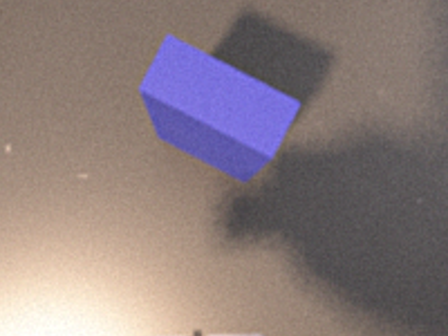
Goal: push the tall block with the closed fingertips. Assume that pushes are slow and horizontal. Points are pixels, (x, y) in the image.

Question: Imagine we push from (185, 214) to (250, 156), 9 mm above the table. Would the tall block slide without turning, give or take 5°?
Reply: No
